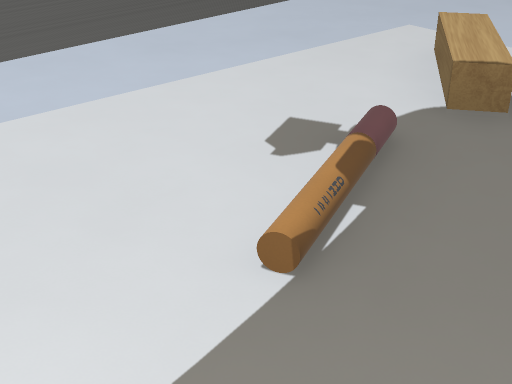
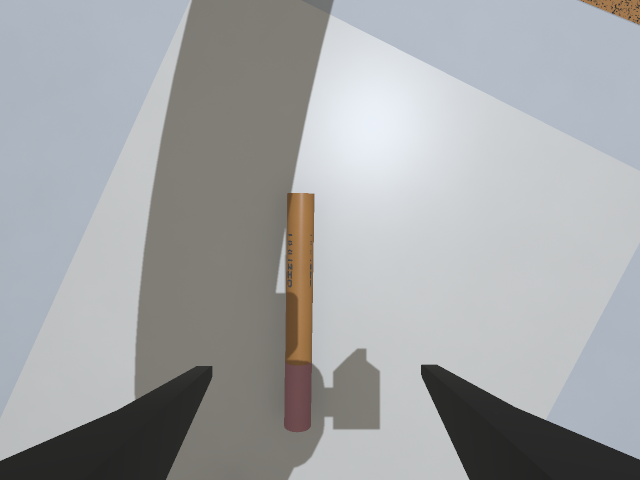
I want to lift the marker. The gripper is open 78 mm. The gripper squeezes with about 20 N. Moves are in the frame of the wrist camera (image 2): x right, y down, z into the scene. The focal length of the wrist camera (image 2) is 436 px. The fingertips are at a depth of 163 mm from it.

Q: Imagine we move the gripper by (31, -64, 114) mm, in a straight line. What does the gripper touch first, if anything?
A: The marker

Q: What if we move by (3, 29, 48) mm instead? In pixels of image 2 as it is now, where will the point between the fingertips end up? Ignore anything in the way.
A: (323, 400)

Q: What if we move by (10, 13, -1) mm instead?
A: (343, 405)

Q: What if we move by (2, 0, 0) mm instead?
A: (323, 370)

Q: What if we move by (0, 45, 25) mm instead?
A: (317, 457)
